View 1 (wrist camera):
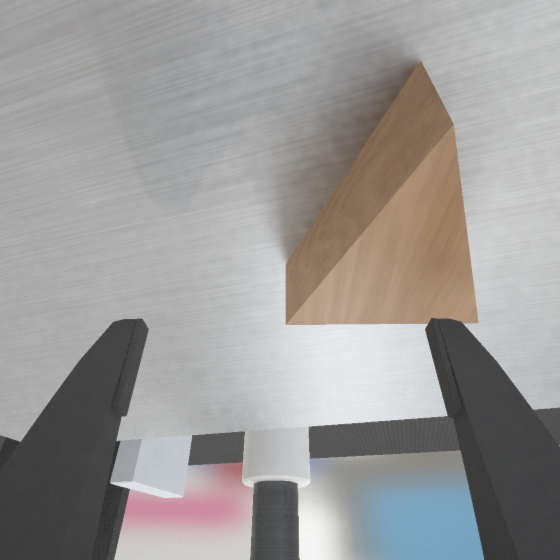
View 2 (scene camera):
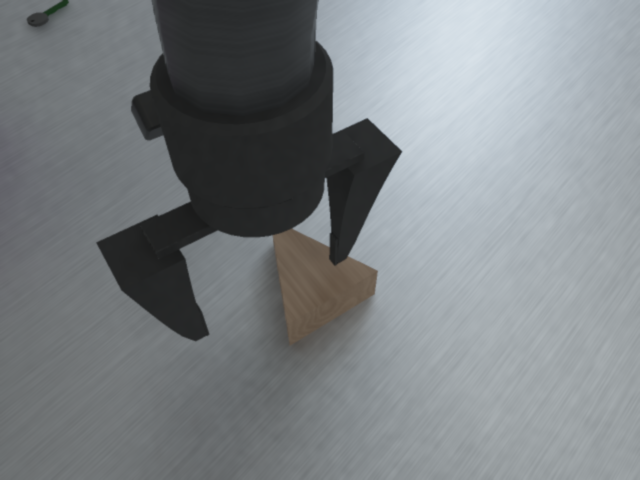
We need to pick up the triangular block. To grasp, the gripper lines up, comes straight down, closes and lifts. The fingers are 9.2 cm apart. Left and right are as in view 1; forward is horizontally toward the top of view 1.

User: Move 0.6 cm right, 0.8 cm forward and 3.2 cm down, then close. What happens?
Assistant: A finger hits the triangular block on the way in.

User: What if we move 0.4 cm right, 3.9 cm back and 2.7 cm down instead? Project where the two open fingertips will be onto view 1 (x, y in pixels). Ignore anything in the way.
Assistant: (191, 315) and (394, 315)

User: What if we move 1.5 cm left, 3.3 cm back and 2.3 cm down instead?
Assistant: (145, 316) and (355, 316)
